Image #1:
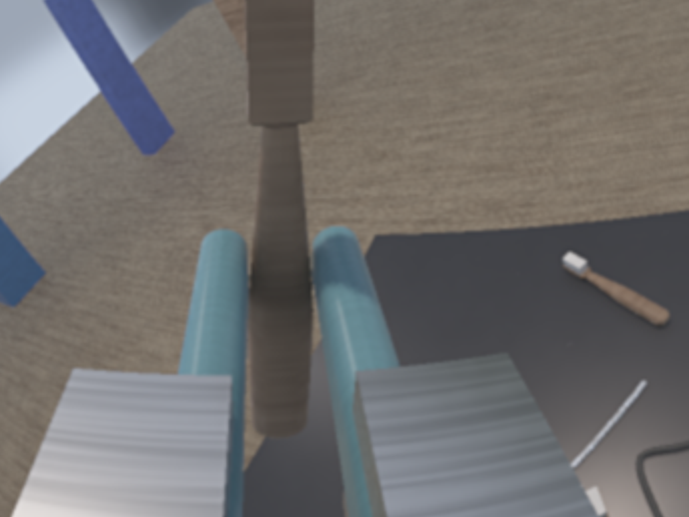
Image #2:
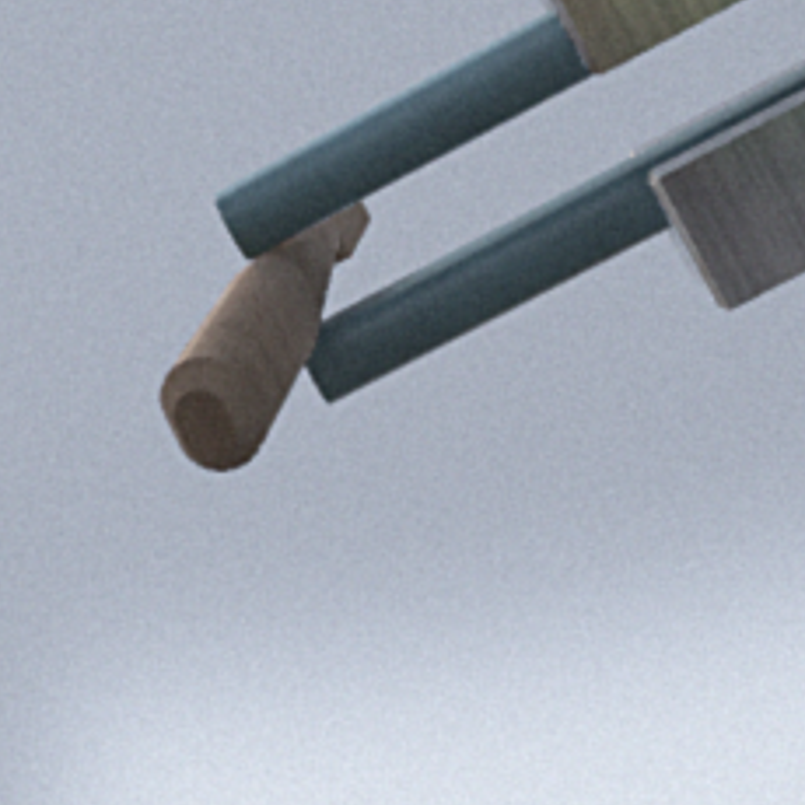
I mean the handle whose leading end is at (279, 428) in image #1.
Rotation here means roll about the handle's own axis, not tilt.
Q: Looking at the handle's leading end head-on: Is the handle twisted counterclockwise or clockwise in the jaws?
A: clockwise
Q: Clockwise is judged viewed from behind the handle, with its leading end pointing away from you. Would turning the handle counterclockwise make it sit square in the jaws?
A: no
